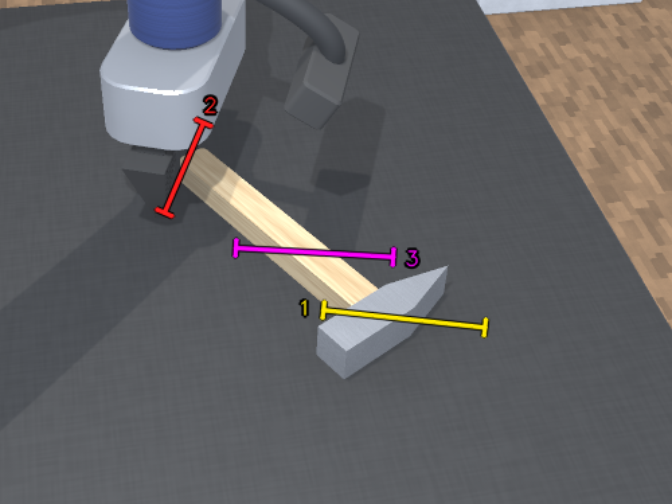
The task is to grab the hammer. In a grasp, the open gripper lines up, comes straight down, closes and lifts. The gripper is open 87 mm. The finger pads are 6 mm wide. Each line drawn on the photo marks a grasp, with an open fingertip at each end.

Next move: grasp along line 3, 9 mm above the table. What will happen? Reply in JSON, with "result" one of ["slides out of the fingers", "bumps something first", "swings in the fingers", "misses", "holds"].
{"result": "swings in the fingers"}
